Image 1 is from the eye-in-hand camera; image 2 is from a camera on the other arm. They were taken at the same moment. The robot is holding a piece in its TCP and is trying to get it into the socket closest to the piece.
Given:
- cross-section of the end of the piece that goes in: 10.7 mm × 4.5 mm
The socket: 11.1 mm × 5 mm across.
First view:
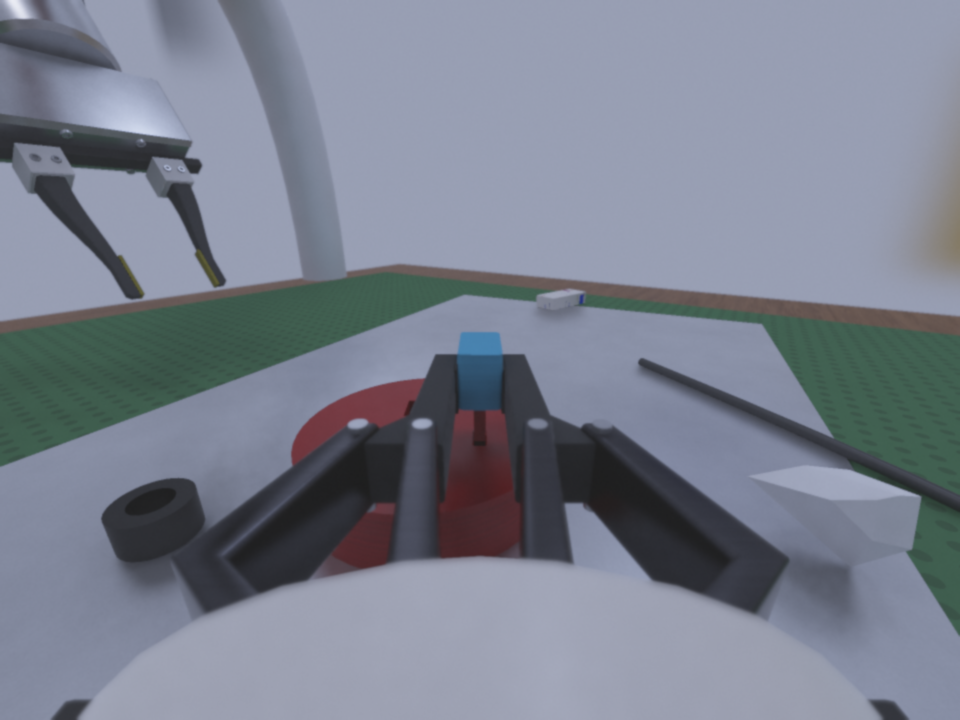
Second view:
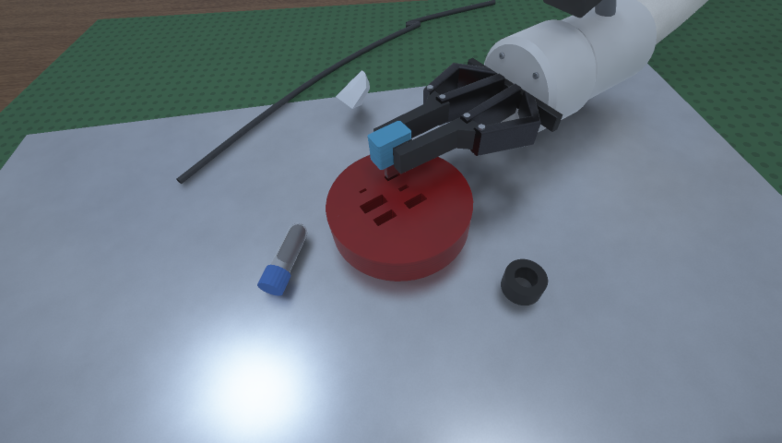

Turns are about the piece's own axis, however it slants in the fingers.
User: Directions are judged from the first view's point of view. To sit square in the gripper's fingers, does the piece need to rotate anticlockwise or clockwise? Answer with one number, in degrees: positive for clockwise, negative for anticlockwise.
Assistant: 0

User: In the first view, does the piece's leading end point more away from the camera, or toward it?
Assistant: Away
